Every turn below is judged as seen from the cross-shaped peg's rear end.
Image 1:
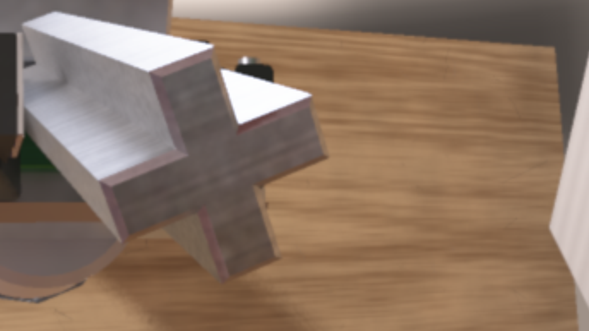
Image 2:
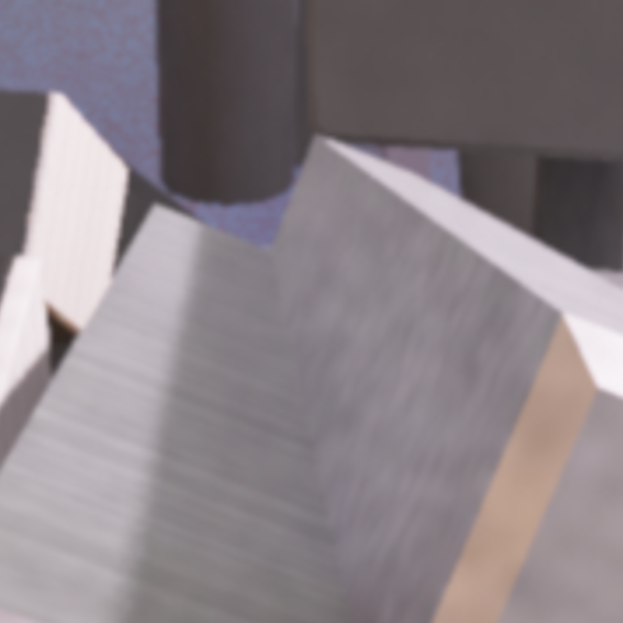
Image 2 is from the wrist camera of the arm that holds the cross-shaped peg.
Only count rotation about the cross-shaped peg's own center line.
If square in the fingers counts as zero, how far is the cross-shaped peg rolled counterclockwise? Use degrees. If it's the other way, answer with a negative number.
-22

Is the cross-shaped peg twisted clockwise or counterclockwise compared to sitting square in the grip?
clockwise
